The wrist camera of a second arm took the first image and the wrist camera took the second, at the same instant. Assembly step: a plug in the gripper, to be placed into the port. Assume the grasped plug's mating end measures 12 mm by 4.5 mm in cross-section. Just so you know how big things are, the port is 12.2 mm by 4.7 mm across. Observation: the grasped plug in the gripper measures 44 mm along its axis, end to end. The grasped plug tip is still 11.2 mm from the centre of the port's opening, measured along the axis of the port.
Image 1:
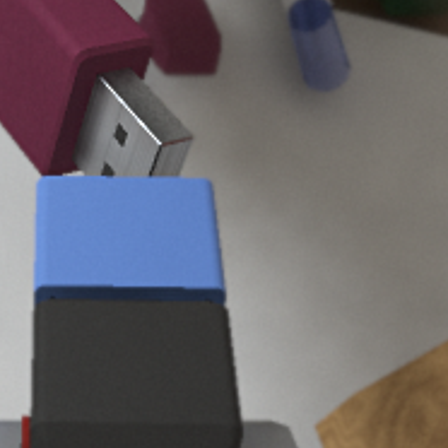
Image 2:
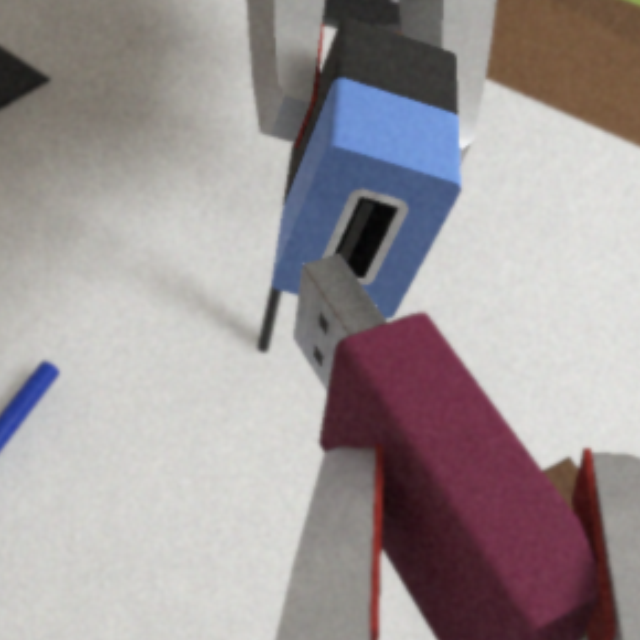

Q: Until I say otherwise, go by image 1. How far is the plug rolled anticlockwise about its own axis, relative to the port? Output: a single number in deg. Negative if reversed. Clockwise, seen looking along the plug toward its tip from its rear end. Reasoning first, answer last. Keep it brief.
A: Across its tip, its midline runs from (144, 190) to (179, 180)
Matched to the port, that would run from (143, 193) to (180, 177)
So it's rolled about 12° anticlockwise
So: +12

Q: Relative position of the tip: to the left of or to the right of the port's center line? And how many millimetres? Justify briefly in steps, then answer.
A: Tip at (162, 185), port at (118, 265)
Gap along the axis ≈ 11.2 mm
Pushed straight in, it lands at (168, 265)
Its miss has a component of 50.4 px to the right
Scale that way ≈ 10.43 px/mm
Offset = 50.4 / 10.43 = 4.8 mm
So: 4.8 mm right

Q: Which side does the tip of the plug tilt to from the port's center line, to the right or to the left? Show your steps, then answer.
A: Tip at (162, 185)
30 mm back along its center line: (16, 18)
If it were straight, that would be at (148, 12)
The difference has a component of 130.3 px to the left
At about 8.48 px/mm, that's 130.3 / 8.48 = 15.4 mm
Its rear end leans asin(15.4 / 30) = 31° that way, so its tip points to the right
So: right

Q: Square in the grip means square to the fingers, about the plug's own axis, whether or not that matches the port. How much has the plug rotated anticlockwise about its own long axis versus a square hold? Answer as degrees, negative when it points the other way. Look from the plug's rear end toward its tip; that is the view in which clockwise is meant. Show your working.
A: Across its tip, its midline runs from (144, 190) to (179, 180)
Square in the fingers, that would run from (145, 187) to (177, 183)
So it's rolled about 9° clockwise
So: -9

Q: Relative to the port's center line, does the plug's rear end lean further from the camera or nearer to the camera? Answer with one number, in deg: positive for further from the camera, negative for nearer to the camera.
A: -9

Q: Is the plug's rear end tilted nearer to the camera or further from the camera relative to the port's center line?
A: nearer
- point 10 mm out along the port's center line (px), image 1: (115, 192)
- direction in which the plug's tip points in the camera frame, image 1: [0.50, 0.68, -0.53]
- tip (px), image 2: (315, 295)
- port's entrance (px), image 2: (362, 238)
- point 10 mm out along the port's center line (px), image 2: (358, 300)
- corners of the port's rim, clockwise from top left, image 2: (360, 195), (399, 207), (364, 279), (326, 268)
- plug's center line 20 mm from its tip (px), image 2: (408, 437)
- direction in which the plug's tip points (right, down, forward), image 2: [-0.50, -0.68, 0.54]
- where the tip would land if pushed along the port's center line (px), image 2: (322, 227)
